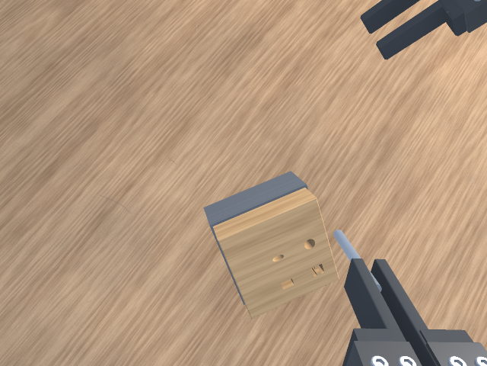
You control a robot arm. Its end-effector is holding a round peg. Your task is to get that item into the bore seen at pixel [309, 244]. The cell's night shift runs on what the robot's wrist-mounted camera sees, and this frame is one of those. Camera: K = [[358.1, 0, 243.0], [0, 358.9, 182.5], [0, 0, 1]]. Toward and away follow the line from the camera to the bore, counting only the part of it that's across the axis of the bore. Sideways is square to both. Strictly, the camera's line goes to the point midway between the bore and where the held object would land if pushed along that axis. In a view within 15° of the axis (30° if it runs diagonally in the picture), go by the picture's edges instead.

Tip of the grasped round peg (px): (338, 233)
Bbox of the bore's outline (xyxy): [304, 239, 315, 249]
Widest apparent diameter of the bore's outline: 11 px
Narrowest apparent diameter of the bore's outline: 9 px
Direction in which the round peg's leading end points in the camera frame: [-0.06, -0.32, 0.95]
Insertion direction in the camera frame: [-0.23, -0.33, 0.91]
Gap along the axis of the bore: 13.4 mm
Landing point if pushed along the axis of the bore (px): (326, 222)
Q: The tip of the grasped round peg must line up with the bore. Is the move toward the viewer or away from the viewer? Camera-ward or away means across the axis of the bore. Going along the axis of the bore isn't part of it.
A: Away
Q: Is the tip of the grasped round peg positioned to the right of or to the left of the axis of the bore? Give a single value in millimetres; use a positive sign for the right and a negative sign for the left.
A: +14.5
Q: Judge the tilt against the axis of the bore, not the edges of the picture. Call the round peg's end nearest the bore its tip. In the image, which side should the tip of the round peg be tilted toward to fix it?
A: Left
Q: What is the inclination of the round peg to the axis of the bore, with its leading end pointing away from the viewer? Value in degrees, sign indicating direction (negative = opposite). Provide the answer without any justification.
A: +7.5
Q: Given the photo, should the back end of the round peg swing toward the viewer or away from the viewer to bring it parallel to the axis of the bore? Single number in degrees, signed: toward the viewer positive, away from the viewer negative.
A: -7.5
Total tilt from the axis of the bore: 10.3°
